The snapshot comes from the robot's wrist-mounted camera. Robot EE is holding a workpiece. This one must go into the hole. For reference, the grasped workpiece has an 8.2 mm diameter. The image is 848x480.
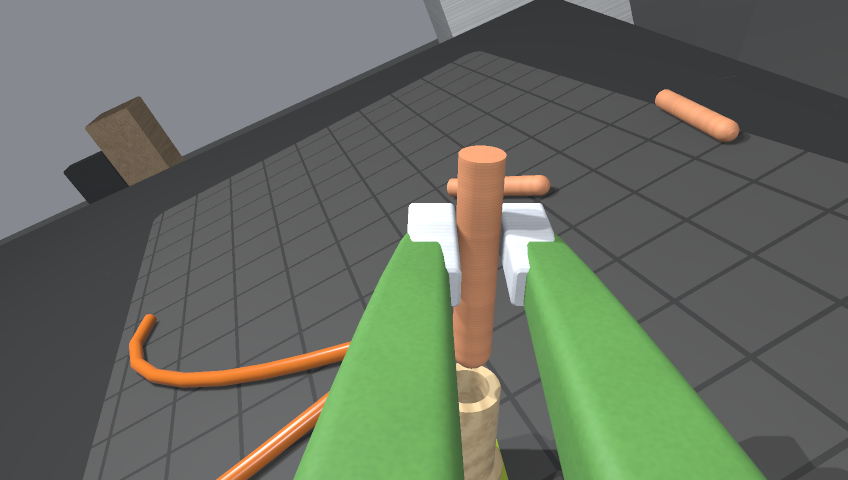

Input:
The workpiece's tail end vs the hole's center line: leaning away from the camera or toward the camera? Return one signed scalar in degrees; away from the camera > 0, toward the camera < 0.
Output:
0
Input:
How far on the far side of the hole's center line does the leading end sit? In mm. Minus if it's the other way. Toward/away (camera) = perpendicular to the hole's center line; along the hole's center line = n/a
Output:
0
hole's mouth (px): (466, 386)
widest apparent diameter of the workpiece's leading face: 18 px
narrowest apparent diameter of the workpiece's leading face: 12 px
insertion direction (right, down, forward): [0.00, 0.86, 0.50]
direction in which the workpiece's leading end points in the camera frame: [0.00, 0.87, 0.50]
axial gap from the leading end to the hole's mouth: 6 mm
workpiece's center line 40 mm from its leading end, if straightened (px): (480, 192)
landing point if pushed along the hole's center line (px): (469, 385)
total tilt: 0°
